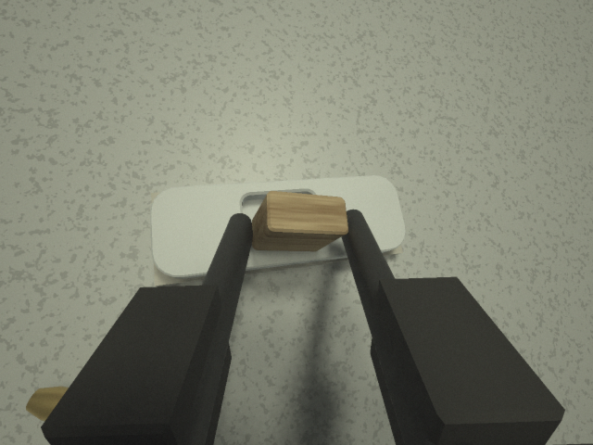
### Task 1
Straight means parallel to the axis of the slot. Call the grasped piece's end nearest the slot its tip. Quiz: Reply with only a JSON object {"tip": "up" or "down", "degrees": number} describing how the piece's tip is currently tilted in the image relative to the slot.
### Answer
{"tip": "down", "degrees": 5}

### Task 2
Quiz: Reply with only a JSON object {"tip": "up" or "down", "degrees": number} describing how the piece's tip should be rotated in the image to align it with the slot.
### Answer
{"tip": "up", "degrees": 5}

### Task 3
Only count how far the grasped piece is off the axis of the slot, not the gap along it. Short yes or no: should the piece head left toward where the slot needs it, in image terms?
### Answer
Yes

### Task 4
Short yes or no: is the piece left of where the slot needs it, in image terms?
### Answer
No

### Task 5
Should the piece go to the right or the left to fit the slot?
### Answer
It should go to the left.

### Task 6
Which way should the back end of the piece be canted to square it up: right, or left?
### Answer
It should be canted left.

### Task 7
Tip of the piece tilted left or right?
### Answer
Left

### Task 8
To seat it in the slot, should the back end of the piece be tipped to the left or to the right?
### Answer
left

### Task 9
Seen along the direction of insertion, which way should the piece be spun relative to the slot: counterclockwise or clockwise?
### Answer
It should be spun counterclockwise.

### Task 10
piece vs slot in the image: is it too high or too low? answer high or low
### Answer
low

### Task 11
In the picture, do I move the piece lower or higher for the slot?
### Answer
Move it higher in the picture.

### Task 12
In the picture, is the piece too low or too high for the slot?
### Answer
It's too low in the picture.
